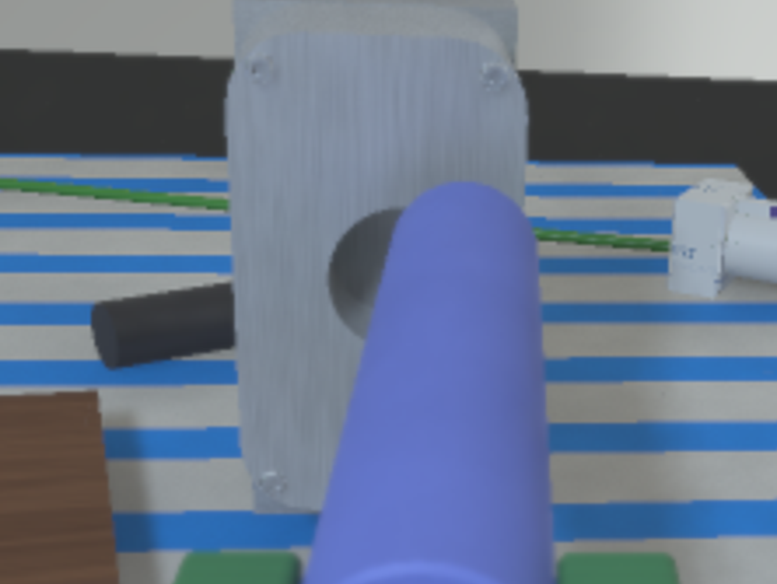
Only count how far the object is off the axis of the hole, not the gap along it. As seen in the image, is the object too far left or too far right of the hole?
Too far right
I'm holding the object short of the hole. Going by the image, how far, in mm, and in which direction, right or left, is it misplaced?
10.5 mm, right
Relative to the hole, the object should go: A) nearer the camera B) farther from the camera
B
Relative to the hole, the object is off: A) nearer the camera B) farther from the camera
A
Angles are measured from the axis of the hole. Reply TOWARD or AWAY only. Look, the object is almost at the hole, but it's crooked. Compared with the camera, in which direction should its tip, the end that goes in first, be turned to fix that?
TOWARD
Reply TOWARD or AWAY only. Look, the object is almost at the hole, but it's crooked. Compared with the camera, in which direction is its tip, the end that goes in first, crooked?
AWAY
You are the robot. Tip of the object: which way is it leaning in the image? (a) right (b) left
a
